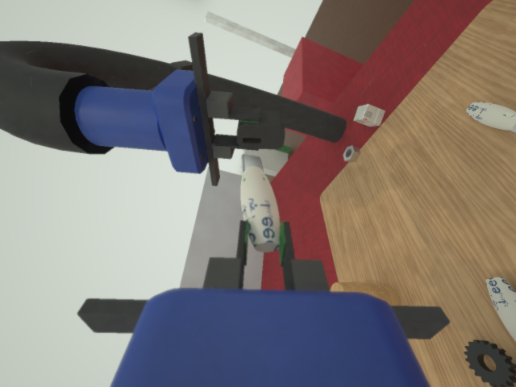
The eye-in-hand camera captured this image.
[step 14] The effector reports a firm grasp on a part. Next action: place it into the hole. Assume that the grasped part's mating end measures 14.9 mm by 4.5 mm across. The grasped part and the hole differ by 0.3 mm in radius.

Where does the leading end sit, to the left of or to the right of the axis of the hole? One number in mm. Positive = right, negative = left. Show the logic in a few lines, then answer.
Leading end at (250, 157), hole at (251, 140)
Gap along the axis ≈ 23.7 mm
Pushed straight in, it lands at (251, 140)
Its miss has a component of 0.1 px left
Scale that way ≈ 1.21 px/mm
Offset = 0.1 / 1.21 = 0.1 mm
Final answer: -0.1
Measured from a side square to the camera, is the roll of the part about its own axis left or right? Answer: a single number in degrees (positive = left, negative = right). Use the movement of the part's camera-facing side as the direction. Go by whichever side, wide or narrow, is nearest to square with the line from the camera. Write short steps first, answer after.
Across its leading end, its midline runs from (241, 156) to (259, 159)
Square to the camera, that would run from (241, 159) to (260, 156)
So it's rolled about 25° right
Final answer: -25
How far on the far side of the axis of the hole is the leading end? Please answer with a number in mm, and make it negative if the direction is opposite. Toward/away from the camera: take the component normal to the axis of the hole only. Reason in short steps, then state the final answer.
Leading end at (250, 157), hole at (251, 140)
Gap along the axis ≈ 23.7 mm
Pushed straight in, it lands at (251, 140)
Its miss has a component of 0.0 px to the near side
Scale that way ≈ 1.06 px/mm
Offset = 0.0 / 1.06 = 0.0 mm
Final answer: 0.0
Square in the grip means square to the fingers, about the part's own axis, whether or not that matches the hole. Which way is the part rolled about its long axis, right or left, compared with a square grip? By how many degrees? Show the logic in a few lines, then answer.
Across its leading end, its midline runs from (241, 156) to (259, 159)
Square in the fingers, that would run from (241, 158) to (260, 157)
So it's rolled about 16° right
Final answer: right, 16 degrees
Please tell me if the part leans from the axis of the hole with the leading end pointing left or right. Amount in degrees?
left, 8 degrees
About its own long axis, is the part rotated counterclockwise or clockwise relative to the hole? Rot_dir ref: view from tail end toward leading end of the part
clockwise
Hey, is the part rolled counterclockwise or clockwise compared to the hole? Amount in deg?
clockwise, 16 degrees
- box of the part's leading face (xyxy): [240, 153, 260, 161]
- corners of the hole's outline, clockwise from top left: (242, 137), (261, 138), (261, 143), (242, 143)
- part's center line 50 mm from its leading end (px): (260, 208)
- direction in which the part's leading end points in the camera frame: [-0.14, -0.72, 0.68]
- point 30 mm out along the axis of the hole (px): (250, 162)
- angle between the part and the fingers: 13 degrees
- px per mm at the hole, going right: 1.2
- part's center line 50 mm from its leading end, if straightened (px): (247, 208)
